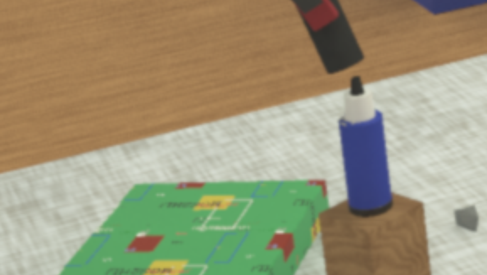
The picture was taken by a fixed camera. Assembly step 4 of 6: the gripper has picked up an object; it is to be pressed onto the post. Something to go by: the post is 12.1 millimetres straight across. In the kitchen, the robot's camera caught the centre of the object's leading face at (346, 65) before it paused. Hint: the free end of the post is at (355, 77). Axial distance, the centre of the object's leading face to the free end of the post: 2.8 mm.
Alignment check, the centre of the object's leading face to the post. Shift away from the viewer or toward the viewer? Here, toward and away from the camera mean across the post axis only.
toward
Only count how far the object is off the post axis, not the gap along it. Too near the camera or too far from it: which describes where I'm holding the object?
Too far from it.
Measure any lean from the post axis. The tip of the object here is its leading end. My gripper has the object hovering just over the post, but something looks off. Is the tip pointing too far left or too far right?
Too far right.
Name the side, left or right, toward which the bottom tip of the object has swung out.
right
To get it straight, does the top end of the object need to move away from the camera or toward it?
Toward
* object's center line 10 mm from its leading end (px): (335, 43)
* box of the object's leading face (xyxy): [327, 56, 364, 74]
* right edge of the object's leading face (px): (364, 57)
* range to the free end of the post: 67.3 cm
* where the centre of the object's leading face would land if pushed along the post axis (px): (347, 72)
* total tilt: 20 degrees
